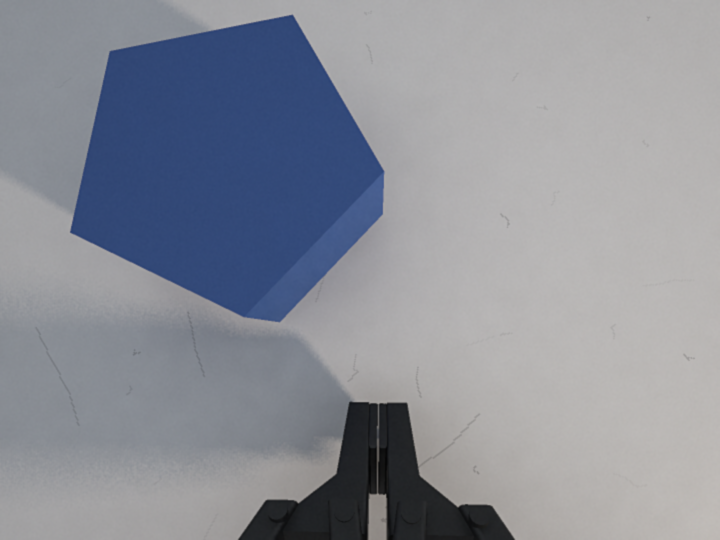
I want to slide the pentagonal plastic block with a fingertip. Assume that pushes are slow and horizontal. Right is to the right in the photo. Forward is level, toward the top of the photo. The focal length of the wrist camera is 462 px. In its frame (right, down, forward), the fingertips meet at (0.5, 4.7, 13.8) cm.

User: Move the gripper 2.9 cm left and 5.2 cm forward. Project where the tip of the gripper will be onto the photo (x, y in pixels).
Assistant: (285, 255)

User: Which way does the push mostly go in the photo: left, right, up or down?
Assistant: up

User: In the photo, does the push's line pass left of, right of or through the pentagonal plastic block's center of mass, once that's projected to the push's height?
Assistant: Through it

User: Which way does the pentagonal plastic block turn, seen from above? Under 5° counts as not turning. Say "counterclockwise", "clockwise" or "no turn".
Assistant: no turn

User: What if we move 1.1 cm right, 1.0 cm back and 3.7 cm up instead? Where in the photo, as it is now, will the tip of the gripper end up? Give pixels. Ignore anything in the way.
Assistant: (429, 511)

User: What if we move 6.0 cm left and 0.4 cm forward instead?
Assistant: (180, 411)
